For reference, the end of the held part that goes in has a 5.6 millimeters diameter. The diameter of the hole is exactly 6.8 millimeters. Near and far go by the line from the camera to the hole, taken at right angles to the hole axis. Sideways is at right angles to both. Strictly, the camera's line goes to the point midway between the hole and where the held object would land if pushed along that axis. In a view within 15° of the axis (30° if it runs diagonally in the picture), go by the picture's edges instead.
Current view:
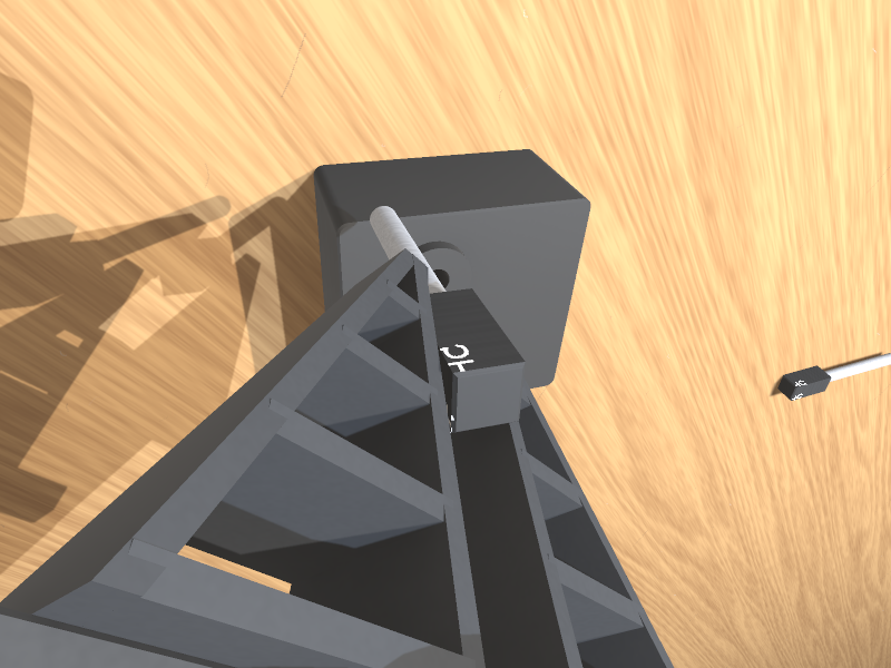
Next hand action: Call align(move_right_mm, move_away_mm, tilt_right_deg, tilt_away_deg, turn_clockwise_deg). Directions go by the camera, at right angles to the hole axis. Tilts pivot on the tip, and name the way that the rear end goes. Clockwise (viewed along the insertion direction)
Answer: align(3.6, 27.4, -1, 6, 0)
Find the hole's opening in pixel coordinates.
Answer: (436, 281)
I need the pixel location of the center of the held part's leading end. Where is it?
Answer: (383, 219)
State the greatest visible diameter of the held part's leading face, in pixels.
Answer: 27
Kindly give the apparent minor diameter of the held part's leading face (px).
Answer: 25
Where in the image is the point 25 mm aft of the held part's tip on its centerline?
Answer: (413, 270)
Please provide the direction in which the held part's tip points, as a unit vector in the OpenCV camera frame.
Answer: [-0.28, -0.51, 0.82]
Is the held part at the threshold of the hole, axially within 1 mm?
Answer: no
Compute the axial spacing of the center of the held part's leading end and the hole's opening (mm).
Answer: 9.2
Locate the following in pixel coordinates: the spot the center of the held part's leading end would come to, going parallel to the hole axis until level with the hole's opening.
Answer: (373, 200)
